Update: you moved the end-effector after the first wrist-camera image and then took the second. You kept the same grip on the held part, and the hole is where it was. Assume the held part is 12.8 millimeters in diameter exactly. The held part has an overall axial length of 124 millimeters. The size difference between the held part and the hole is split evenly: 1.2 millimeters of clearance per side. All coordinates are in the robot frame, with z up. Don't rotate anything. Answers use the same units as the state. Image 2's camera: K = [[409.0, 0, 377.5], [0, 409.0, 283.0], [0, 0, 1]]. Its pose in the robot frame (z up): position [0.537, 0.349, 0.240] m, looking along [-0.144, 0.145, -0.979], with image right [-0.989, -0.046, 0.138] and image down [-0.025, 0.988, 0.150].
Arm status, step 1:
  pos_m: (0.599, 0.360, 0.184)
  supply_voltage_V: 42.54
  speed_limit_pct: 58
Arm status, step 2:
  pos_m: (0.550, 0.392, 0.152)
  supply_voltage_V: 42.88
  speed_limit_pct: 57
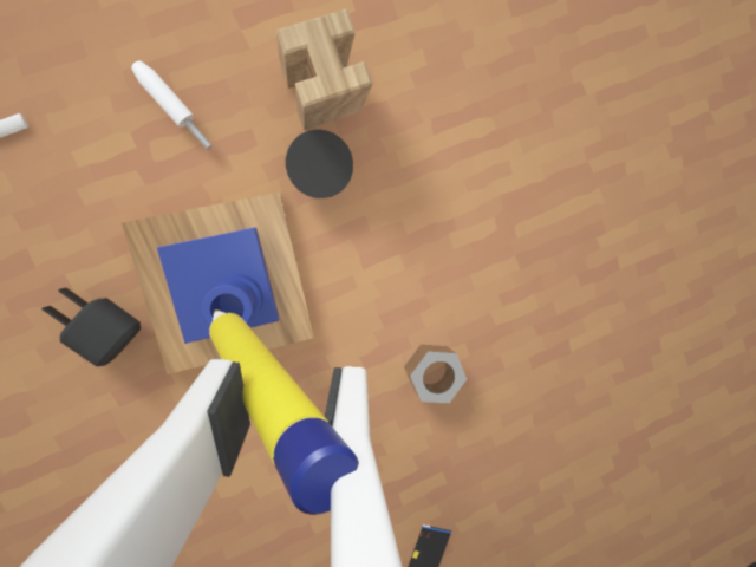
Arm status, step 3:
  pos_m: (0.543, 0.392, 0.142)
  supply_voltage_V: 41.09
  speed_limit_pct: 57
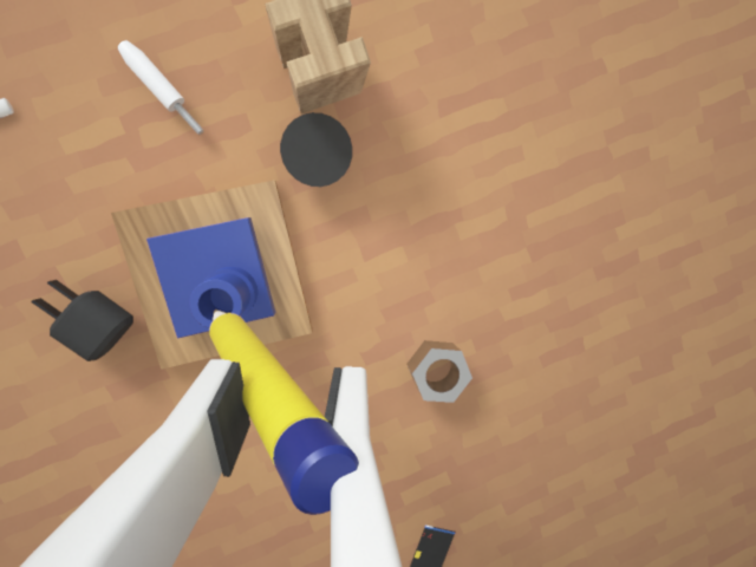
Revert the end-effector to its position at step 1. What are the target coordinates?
(0.599, 0.360, 0.184)
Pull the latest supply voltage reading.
41.09 V
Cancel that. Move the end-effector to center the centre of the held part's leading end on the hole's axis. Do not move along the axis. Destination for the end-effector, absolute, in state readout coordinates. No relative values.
(0.545, 0.391, 0.142)
